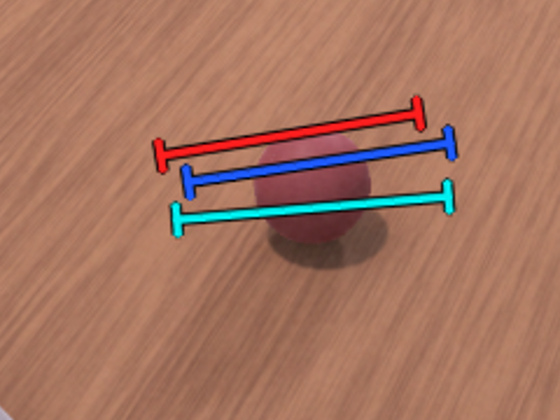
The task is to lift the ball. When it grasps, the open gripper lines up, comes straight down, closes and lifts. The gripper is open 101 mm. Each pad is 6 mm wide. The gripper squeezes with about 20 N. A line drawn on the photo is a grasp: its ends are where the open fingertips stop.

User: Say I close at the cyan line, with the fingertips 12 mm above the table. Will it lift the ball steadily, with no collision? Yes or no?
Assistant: Yes
